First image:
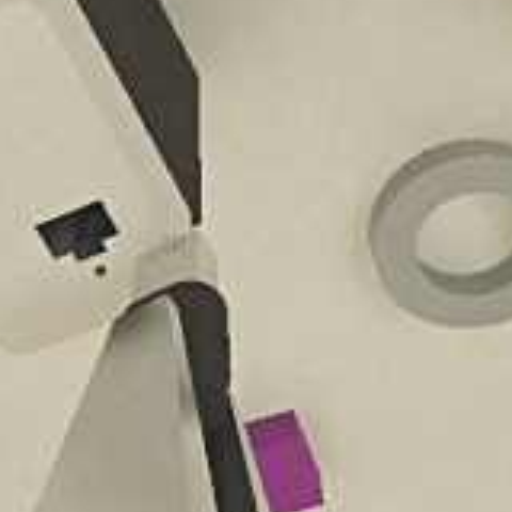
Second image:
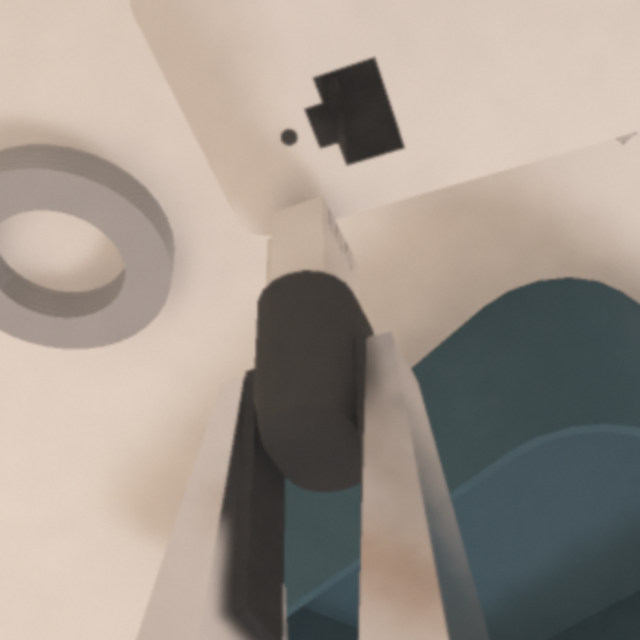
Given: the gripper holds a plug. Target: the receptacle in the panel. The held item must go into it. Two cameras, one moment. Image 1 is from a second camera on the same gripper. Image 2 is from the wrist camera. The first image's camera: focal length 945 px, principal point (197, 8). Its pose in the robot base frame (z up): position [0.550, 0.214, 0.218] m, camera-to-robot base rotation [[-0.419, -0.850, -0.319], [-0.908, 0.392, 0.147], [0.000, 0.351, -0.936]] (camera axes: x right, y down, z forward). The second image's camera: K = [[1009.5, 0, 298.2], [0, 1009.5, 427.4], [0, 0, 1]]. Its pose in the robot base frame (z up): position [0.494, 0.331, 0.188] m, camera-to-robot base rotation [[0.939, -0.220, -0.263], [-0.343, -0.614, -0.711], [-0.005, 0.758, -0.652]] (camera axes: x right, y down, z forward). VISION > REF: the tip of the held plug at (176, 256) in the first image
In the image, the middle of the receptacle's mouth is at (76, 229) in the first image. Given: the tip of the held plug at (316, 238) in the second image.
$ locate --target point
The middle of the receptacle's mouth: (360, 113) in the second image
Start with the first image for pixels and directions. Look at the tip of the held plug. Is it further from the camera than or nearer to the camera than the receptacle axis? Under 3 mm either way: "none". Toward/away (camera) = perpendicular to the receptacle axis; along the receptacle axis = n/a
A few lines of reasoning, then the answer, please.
The first image: tip at (176, 256), receptacle at (76, 229)
The second image: tip at (316, 238), receptacle at (360, 113)
Let g be the gap along the axis, d the offset away from the first image's camera, and s the offset to the right in the first image
s ≈ 16.6 mm
In the first image it looks 1.2 mm out along the axis: 0.57 g + 0.82 d - 0.08 s = 1.2
In the second image it looks 14.3 mm out along the axis: 0.53 g - 0.26 d + 0.81 s = 14.3
Solving: g = 2.3 mm, d = 1.5 mm
=> none
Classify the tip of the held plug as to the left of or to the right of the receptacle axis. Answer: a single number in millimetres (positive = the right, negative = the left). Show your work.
Tip at (176, 256), receptacle at (76, 229)
Gap along the axis ≈ 2.3 mm
Pushed straight in, it lands at (176, 247)
Its miss has a component of 100.9 px to the right
Scale that way ≈ 6.07 px/mm
Offset = 100.9 / 6.07 = 16.6 mm
=> 16.6
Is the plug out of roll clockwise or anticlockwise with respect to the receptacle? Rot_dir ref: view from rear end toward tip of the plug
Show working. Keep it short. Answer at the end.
Across its tip, its midline runs from (145, 270) to (207, 242)
Matched to the receptacle, that would run from (144, 268) to (208, 243)
So it's rolled about 4° anticlockwise
=> anticlockwise
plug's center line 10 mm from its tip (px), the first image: (174, 295)
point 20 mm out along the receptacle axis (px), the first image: (60, 309)
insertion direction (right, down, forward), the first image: [0.00, -0.35, 0.94]
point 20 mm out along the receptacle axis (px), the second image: (367, 223)
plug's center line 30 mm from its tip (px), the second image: (317, 419)
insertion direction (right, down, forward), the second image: [0.01, -0.76, 0.65]
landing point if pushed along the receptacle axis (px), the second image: (316, 226)
